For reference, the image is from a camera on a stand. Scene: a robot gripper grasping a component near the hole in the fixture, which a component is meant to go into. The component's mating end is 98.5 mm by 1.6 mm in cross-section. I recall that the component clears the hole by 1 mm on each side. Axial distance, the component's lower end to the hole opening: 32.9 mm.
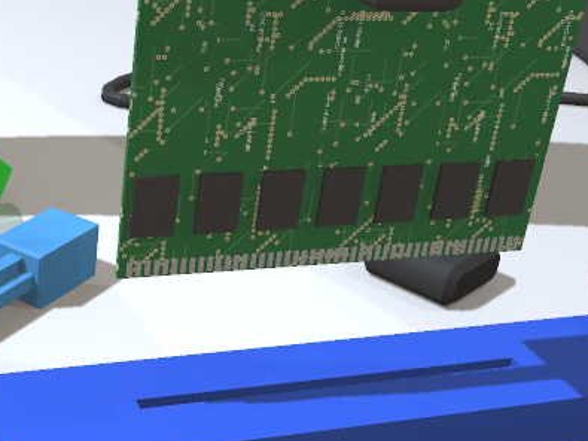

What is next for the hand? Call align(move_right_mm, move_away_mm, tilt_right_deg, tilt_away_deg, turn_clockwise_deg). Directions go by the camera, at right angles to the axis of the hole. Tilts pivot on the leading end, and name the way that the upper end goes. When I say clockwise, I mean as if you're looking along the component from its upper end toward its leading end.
align(7.1, 5.0, 0, 0, -1)
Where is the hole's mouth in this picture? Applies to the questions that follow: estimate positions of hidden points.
(337, 381)
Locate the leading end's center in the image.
(328, 262)
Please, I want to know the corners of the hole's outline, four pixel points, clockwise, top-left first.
(138, 399), (509, 358), (517, 365), (143, 408)
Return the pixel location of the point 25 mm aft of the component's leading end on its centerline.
(347, 158)
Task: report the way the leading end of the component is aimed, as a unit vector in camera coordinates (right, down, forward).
[-0.08, 0.89, 0.44]
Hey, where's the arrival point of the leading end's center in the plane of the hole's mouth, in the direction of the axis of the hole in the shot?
(305, 386)
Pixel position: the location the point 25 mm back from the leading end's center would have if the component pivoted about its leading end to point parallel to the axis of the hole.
(348, 158)
